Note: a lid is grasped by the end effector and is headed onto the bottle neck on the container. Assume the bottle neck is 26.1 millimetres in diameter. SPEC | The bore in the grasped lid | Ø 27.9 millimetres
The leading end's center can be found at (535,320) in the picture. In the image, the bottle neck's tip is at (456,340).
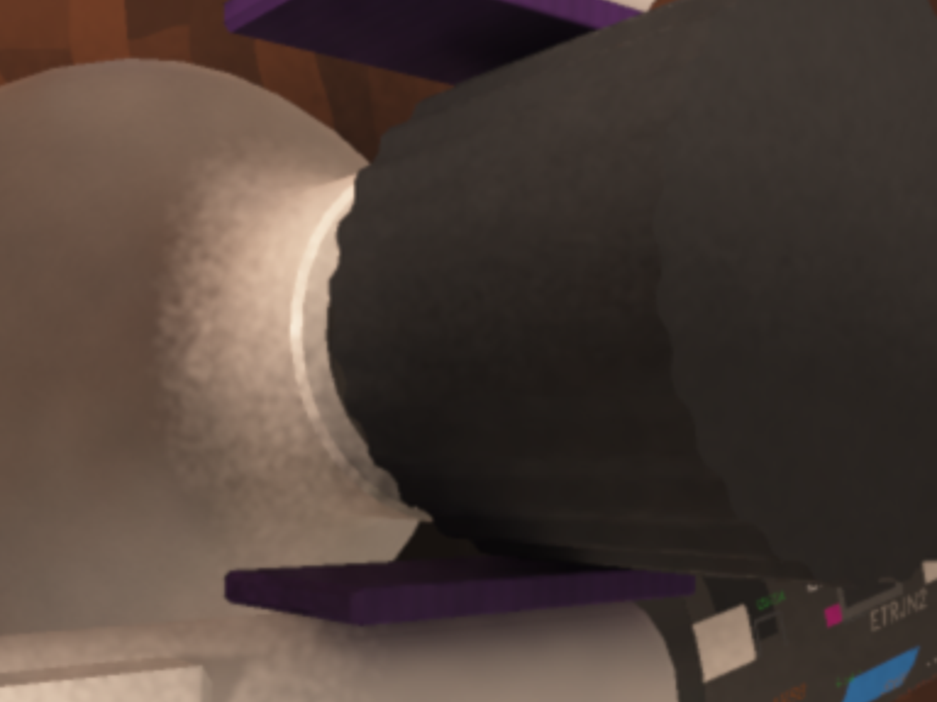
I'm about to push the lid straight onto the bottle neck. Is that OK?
Yes. It's lined up and straight, so push it straight on.
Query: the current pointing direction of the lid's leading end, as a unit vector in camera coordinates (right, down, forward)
[-0.64, 0.00, 0.77]
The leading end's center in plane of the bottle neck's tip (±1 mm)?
No
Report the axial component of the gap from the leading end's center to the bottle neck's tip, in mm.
8 mm
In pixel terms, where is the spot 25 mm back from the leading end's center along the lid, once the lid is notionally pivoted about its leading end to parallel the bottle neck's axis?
(844,281)
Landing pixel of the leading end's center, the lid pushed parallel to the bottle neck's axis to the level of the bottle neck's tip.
(462,330)
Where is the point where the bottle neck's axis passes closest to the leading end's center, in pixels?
(529,331)
